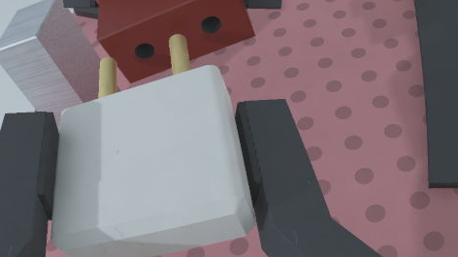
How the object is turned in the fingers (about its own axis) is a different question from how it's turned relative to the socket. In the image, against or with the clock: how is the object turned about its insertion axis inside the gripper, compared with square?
against the clock

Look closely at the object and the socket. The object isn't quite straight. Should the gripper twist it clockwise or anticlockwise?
anticlockwise

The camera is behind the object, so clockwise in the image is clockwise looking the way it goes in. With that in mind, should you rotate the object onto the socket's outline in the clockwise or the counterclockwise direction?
Rotate it in the counterclockwise direction.

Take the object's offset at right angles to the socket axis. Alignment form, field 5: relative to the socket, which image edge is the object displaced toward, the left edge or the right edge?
Left edge
